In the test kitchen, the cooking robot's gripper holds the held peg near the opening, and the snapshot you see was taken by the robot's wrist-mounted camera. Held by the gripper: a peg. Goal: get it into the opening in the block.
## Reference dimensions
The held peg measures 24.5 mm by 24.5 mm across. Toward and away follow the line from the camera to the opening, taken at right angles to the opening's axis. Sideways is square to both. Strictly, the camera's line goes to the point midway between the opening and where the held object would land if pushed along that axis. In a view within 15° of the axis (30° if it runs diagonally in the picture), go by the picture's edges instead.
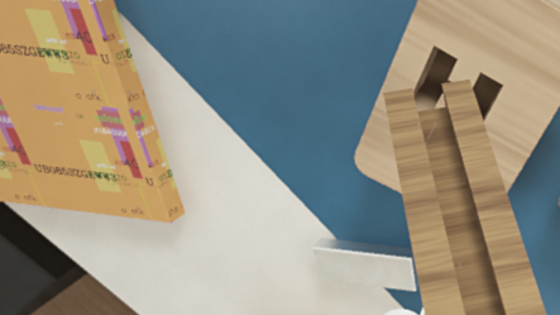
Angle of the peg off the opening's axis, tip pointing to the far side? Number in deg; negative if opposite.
0
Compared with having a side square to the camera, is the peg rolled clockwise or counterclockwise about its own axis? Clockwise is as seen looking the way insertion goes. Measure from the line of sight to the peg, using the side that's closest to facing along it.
clockwise
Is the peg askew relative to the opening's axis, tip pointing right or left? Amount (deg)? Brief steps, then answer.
Tip at (433, 117)
50 mm back along its center line: (463, 238)
If it were straight, that would be at (380, 205)
The difference has a component of 89.1 px right
At about 4.17 px/mm, that's 89.1 / 4.17 = 21.4 mm
Its tail end leans asin(21.4 / 50) = 25° that way, so its tip points left
So: 25° left
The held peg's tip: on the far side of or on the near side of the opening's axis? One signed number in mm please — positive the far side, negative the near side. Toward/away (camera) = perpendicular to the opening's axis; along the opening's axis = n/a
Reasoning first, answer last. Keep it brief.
Tip at (433, 117), opening at (454, 96)
Gap along the axis ≈ 24.9 mm
Pushed straight in, it lands at (451, 86)
Its miss has a component of 7.5 px to the near side
Scale that way ≈ 2.72 px/mm
Offset = 7.5 / 2.72 = 2.8 mm
So: -2.8
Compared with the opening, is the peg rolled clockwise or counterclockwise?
counterclockwise
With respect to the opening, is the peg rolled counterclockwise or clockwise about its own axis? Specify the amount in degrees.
31° counterclockwise
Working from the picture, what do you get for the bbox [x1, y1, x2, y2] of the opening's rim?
[406, 49, 503, 139]
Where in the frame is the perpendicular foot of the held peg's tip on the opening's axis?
(435, 128)
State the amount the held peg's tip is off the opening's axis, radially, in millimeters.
3.6
